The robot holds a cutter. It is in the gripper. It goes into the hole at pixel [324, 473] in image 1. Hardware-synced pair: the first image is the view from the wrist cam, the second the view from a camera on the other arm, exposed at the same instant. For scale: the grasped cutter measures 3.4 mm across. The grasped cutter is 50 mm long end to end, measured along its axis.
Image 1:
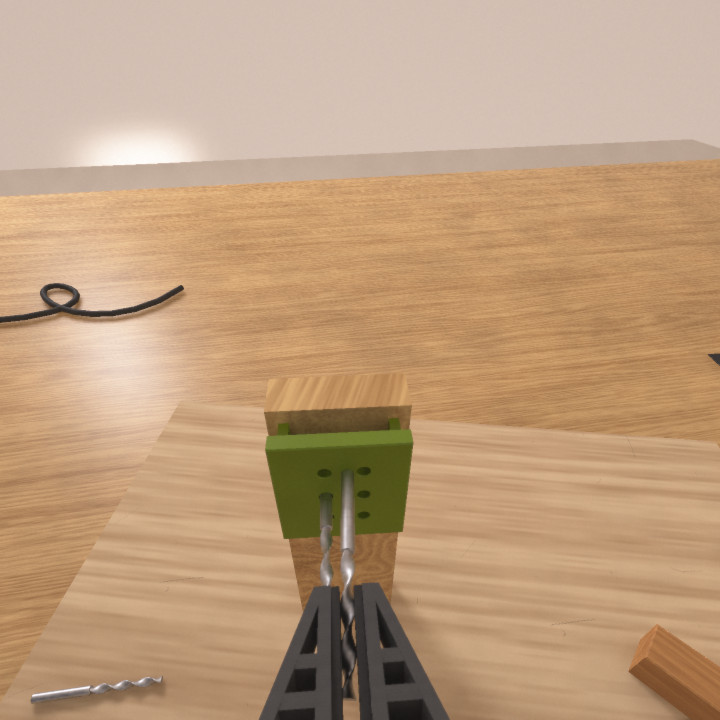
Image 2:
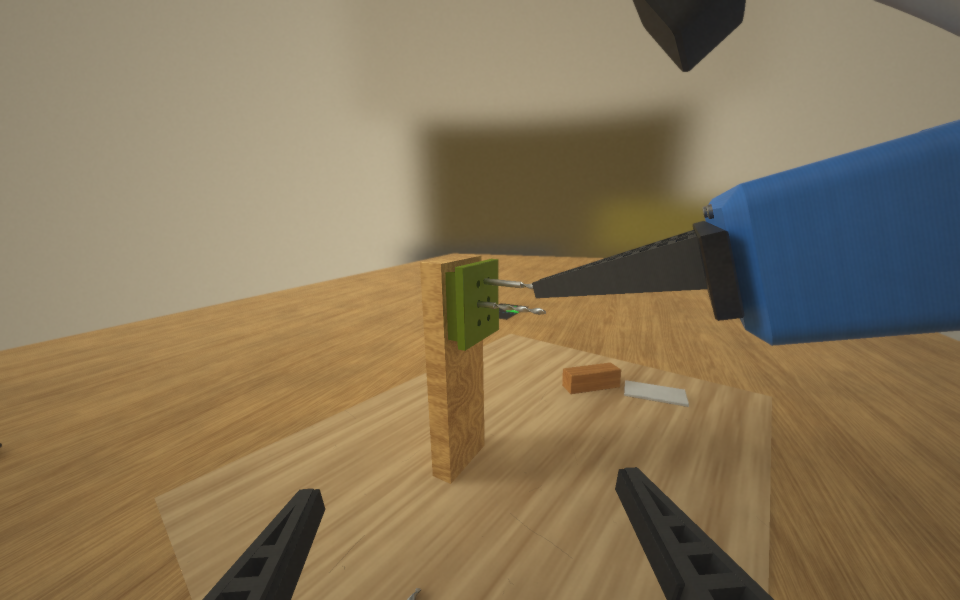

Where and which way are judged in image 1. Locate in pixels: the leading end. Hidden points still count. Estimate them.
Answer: (347,472)
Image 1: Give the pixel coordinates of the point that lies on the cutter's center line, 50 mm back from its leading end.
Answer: (348,699)
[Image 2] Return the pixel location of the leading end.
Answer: (484,281)
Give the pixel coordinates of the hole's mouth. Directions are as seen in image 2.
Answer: (478,284)
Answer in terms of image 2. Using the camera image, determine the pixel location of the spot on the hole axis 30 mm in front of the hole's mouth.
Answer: (531,289)
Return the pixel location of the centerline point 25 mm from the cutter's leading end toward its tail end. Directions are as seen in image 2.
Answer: (526,285)
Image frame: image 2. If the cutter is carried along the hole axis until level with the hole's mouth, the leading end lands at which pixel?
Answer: (484,281)
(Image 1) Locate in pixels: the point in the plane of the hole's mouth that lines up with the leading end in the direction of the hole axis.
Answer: (347,471)
